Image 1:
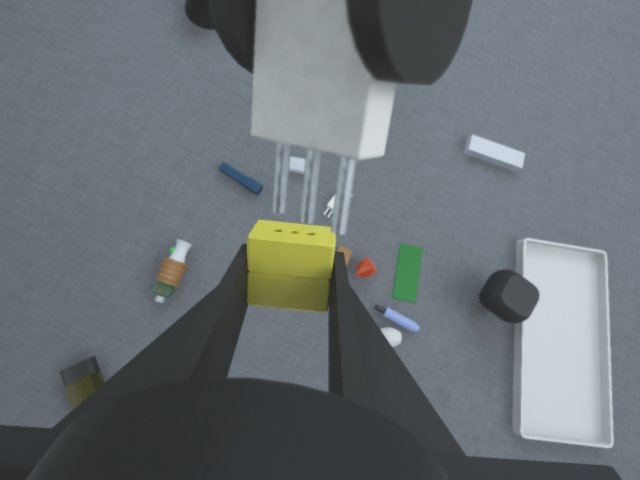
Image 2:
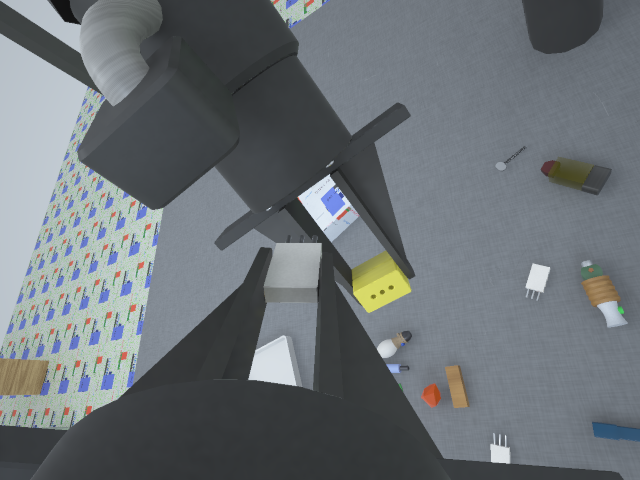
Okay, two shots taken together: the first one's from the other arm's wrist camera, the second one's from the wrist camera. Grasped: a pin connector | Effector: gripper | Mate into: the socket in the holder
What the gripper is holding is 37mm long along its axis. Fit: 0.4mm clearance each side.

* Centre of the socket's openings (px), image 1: (294, 231)
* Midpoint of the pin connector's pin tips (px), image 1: (306, 220)
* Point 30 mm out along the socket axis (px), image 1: (300, 131)
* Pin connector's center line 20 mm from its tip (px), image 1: (323, 57)
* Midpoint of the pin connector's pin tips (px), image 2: (301, 237)
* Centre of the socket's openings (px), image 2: (382, 292)
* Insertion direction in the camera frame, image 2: [0.03, -0.44, 0.90]
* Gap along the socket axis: 24 mm
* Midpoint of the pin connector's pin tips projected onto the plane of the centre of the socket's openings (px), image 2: (306, 213)
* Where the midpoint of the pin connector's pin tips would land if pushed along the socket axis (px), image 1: (295, 363)

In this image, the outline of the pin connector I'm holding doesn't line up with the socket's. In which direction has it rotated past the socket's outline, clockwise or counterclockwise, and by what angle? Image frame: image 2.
Clockwise, 33°.

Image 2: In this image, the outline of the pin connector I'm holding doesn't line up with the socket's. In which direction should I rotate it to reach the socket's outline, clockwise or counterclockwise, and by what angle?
Counterclockwise, 33°.

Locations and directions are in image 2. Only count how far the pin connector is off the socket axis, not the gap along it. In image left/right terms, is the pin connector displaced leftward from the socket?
Yes

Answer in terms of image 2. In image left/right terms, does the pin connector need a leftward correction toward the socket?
No

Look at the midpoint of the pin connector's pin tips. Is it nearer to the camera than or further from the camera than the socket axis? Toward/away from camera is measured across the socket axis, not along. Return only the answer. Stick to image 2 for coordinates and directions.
Nearer

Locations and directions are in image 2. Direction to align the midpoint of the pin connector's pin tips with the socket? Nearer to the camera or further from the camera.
Further

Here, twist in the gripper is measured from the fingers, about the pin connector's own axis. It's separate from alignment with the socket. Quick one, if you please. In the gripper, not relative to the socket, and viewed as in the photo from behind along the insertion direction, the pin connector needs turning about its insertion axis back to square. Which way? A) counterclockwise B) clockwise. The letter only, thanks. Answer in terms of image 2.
B

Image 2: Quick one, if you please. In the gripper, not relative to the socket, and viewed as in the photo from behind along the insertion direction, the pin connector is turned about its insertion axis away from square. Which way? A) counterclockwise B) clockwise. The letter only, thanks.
A
